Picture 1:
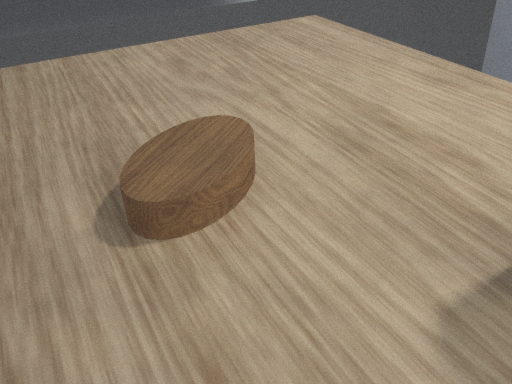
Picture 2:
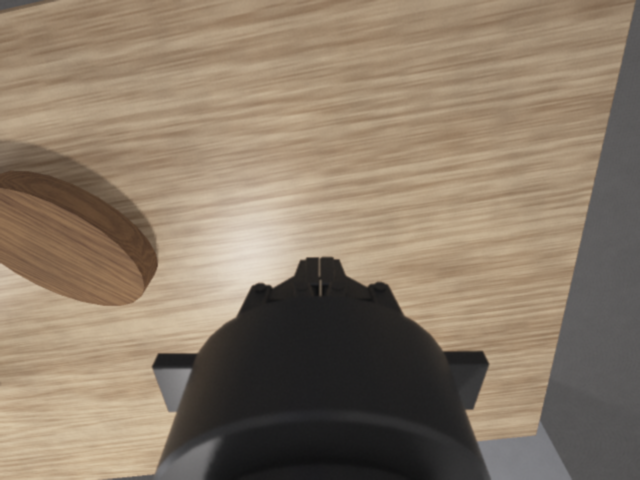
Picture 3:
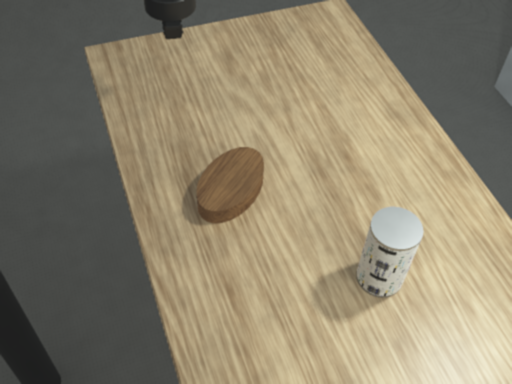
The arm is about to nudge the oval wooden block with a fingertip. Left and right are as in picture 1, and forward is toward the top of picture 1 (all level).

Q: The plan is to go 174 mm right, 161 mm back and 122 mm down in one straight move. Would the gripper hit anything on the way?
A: Yes.
